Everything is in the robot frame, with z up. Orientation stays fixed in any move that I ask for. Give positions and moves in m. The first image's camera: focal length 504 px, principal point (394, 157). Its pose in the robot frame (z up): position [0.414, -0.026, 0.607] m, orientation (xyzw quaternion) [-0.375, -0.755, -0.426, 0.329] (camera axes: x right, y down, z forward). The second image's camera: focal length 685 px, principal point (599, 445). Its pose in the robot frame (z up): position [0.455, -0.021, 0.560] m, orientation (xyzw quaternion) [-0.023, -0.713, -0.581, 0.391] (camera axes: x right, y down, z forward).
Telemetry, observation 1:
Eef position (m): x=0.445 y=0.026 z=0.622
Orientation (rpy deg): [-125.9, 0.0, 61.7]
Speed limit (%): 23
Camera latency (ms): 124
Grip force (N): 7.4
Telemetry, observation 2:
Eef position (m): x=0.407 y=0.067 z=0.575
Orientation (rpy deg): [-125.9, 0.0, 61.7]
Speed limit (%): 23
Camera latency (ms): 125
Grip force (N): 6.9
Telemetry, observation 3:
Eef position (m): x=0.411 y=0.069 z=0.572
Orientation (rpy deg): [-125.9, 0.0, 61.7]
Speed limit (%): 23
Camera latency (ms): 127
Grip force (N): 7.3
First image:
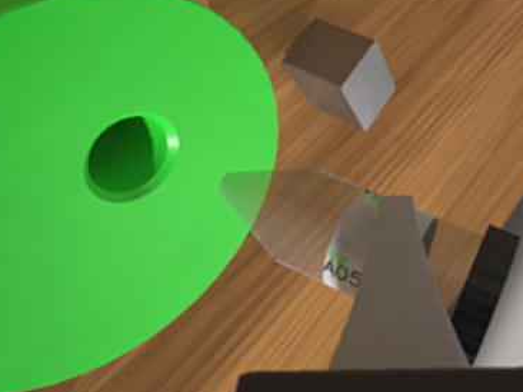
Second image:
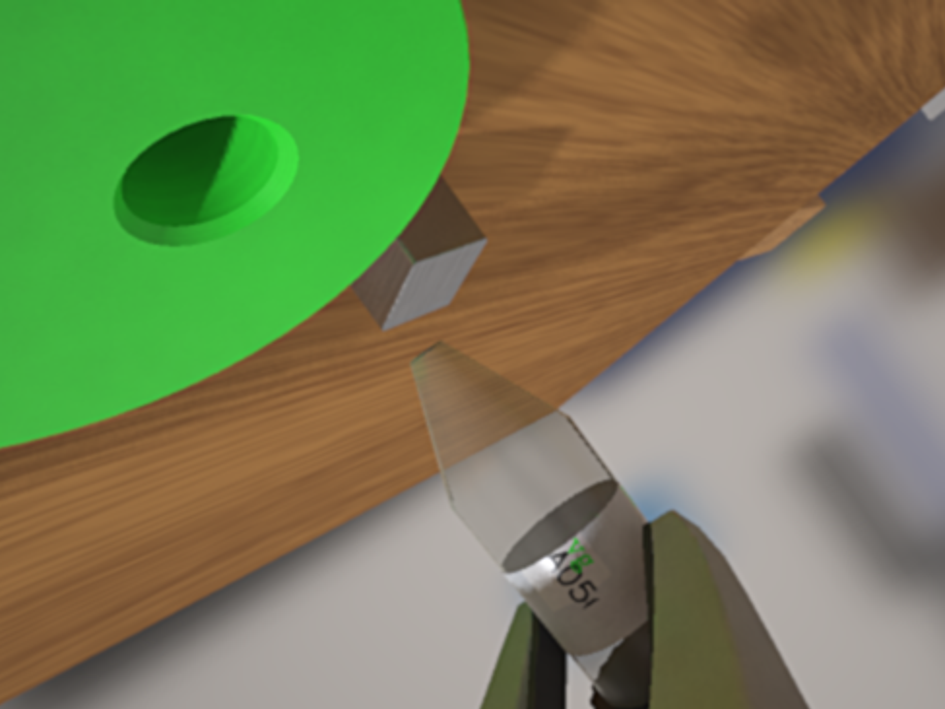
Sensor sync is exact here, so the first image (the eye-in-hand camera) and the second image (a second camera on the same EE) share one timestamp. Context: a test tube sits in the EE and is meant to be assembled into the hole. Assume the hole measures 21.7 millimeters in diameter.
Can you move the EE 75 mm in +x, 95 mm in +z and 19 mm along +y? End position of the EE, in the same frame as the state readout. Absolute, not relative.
x=0.486 y=0.088 z=0.667

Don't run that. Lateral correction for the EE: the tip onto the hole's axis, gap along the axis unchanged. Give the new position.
x=0.418 y=0.078 z=0.572

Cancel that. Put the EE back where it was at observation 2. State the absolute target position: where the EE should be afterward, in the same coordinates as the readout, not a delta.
x=0.407 y=0.067 z=0.575
